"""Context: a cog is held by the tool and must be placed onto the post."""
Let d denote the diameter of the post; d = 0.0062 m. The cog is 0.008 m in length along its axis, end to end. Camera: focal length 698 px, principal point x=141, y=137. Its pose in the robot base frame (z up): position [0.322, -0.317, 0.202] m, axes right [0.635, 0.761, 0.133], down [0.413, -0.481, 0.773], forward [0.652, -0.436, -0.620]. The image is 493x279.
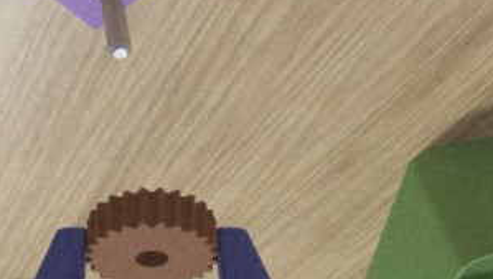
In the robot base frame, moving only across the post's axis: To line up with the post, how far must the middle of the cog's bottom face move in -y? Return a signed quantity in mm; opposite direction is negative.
3
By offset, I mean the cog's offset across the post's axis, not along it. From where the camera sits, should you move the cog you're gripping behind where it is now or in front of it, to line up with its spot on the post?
Behind
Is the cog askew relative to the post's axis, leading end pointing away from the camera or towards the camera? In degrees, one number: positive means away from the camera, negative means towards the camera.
1
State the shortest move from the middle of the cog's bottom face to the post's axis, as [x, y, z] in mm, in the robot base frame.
[3.3, -3.0, 0.0]
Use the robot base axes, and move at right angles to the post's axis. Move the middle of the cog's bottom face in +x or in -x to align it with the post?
+x
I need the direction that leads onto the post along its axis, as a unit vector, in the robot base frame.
[0.00, 0.00, -1.00]
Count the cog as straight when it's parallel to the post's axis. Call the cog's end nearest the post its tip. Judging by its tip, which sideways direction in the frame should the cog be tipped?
Left
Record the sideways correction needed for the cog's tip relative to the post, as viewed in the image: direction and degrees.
Left, 8°
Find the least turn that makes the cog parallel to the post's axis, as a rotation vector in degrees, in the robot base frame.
[-6, 5, 0]
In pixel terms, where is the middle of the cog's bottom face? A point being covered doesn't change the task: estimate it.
x=151, y=224
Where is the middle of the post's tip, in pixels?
x=120, y=53
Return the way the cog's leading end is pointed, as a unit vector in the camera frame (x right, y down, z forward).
[0.00, -0.78, 0.63]
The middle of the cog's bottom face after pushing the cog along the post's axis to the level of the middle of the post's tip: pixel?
x=120, y=41
